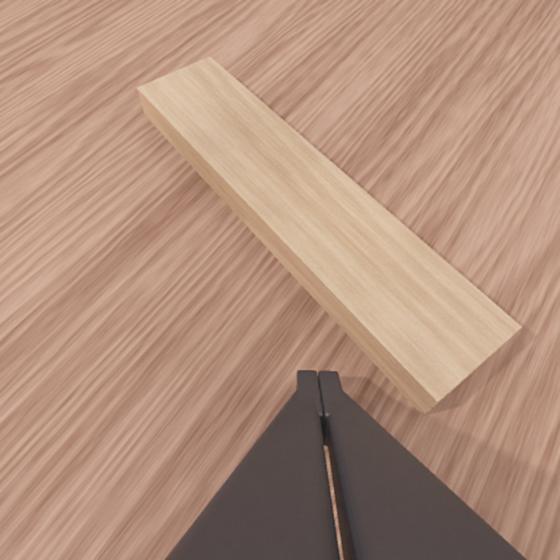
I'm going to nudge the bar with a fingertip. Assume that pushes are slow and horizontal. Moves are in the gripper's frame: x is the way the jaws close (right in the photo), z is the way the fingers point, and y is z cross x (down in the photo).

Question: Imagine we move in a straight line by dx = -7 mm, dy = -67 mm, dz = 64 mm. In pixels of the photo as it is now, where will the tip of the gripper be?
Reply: (296, 158)

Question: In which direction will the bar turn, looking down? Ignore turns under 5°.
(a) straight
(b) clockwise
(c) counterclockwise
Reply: c

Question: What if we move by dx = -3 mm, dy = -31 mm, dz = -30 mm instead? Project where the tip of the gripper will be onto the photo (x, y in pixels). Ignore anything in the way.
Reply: (318, 311)
